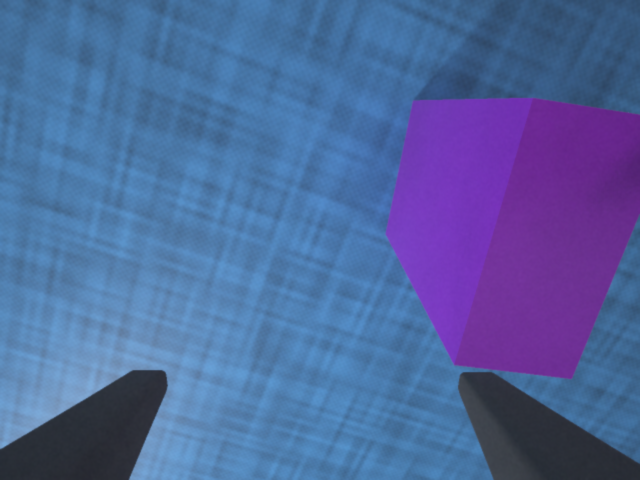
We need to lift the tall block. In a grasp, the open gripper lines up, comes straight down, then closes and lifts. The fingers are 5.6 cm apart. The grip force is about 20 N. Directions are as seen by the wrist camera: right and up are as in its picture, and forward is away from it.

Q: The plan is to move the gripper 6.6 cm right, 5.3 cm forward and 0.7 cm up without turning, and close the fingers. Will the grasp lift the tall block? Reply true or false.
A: false

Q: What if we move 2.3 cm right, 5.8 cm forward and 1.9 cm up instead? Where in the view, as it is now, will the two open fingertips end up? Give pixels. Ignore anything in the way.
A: [302, 262] and [468, 263]

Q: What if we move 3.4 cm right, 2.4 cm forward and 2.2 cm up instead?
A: [337, 258] and [560, 260]
